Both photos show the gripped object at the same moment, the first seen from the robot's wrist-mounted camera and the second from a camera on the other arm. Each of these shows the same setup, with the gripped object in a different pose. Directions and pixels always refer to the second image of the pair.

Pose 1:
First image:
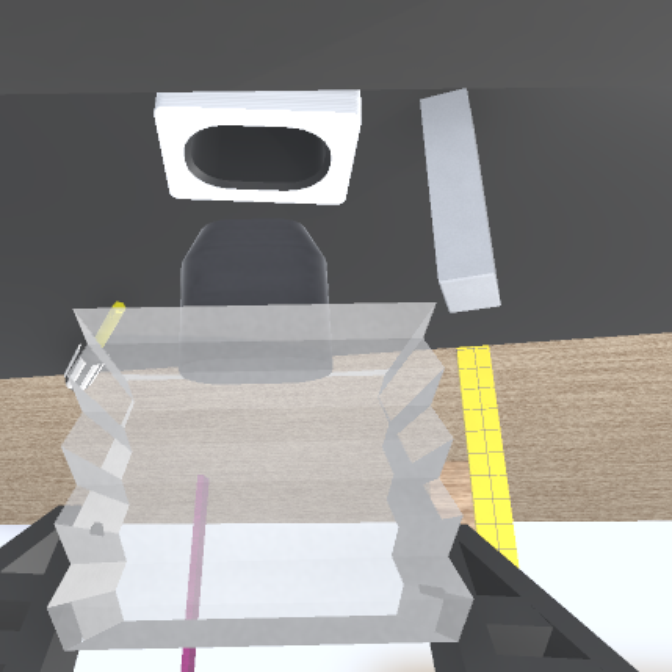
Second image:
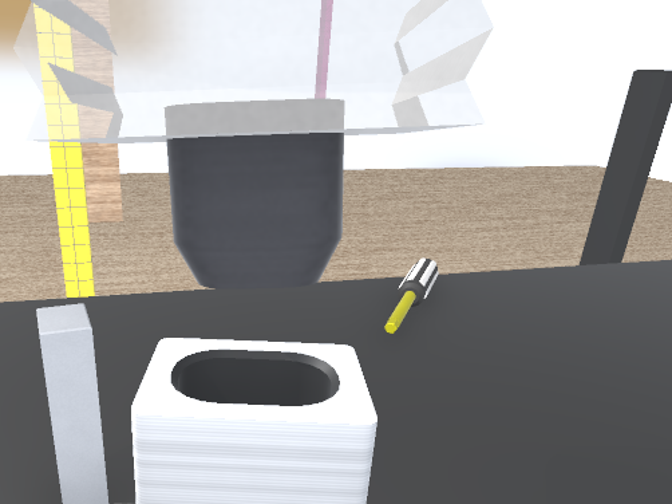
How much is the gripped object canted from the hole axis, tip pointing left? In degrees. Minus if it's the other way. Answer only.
-4
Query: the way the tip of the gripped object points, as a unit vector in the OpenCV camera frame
[0.03, 0.96, 0.29]

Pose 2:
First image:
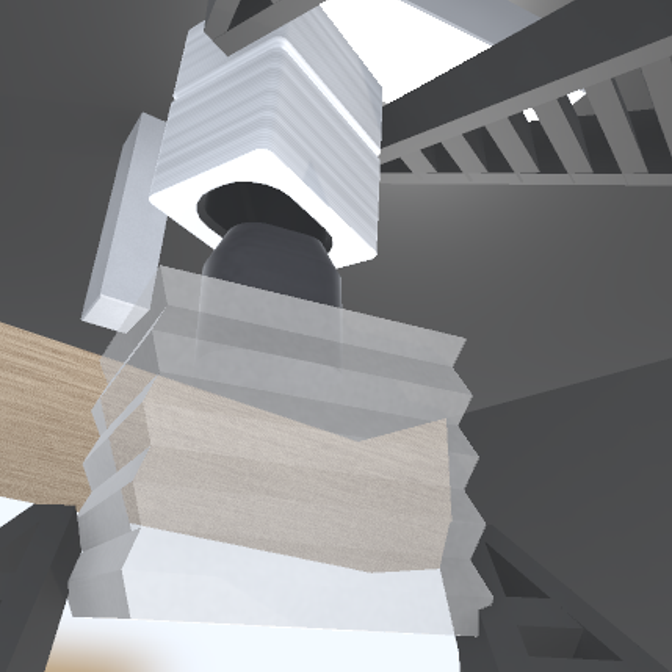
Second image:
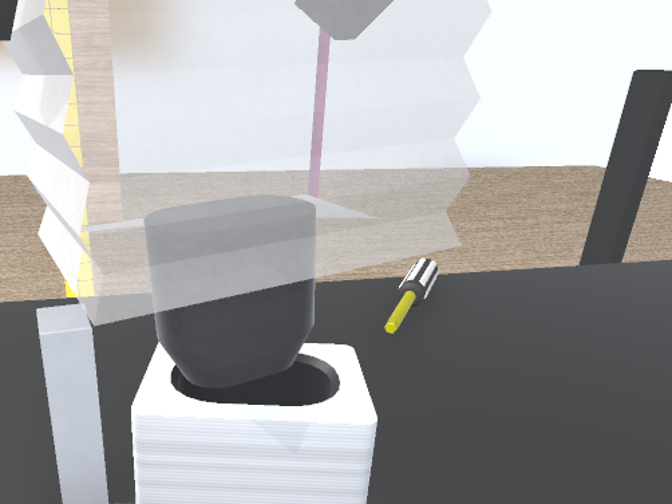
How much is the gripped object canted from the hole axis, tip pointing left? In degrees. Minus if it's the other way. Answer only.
-4
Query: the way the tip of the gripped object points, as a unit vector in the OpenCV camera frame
[0.04, 0.91, 0.42]
